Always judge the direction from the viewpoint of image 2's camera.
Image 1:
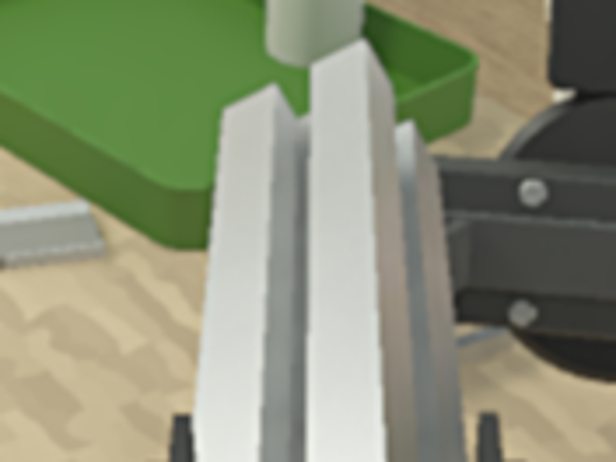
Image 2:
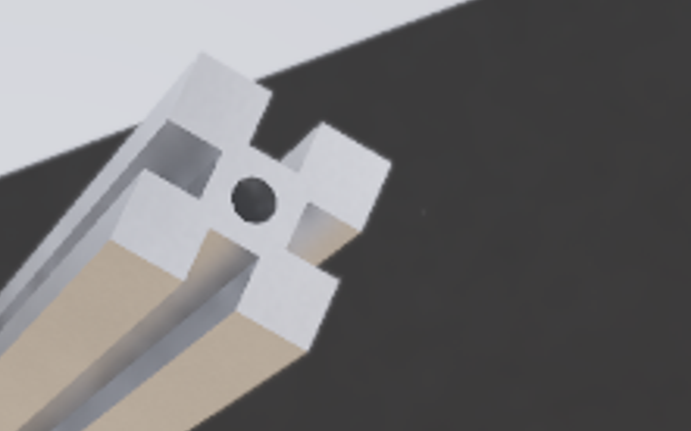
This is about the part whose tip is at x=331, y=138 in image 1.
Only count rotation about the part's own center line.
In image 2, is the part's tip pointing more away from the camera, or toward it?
Toward
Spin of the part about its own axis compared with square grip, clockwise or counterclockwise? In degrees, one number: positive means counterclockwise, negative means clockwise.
-28
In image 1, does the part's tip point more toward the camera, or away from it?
Away
